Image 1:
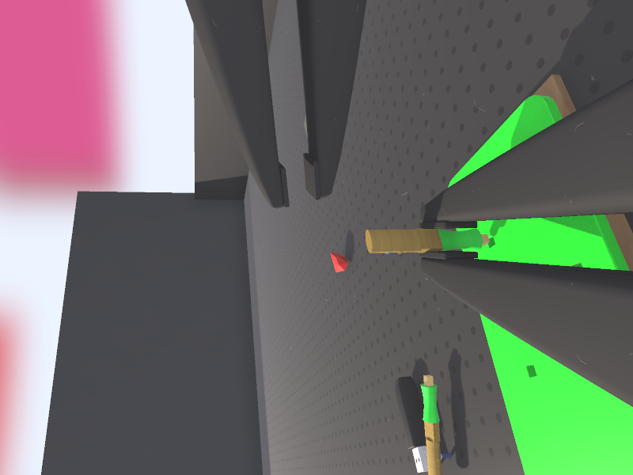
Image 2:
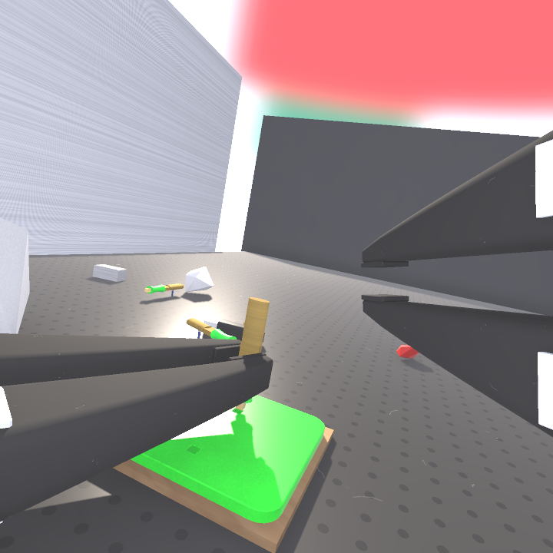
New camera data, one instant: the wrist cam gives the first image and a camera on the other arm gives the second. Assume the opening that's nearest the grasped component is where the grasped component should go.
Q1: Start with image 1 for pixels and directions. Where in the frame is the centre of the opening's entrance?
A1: x=490, y=241
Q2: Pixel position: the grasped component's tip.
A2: x=486, y=239
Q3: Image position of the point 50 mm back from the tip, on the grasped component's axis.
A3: x=373, y=241
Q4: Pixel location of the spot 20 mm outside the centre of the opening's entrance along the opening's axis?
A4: x=447, y=242
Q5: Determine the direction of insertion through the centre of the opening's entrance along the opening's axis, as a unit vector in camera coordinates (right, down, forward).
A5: [0.97, -0.01, 0.26]
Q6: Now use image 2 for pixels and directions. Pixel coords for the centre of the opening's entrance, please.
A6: x=237, y=410
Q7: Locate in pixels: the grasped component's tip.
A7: x=240, y=408
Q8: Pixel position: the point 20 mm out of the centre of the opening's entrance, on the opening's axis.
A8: x=244, y=370
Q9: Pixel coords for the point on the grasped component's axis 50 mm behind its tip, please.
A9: x=258, y=304
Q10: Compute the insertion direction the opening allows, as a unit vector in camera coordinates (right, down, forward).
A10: [-0.18, 0.97, 0.14]
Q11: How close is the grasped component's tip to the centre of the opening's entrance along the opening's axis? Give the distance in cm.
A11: 0.2 cm
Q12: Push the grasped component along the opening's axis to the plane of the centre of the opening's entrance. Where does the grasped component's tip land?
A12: x=239, y=411
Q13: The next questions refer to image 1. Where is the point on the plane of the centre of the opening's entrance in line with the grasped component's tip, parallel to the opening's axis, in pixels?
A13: x=490, y=239
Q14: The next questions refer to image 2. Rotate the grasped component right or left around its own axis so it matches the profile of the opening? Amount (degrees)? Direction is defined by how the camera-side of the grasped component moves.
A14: Hard to tell from this view: probably between 19.0 degrees left and 13.0 degrees right. I'd look again from closer, or from another side.
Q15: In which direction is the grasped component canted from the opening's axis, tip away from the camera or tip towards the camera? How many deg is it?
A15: 0.0 degrees
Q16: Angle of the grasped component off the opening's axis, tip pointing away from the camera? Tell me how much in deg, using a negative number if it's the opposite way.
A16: 0.0
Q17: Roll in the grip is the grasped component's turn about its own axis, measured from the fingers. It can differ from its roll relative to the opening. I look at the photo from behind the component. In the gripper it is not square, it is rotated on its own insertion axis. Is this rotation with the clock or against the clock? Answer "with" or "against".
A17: against
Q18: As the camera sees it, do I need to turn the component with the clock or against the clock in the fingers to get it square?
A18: with
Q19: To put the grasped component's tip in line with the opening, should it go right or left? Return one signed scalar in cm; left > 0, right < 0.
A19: +0.1
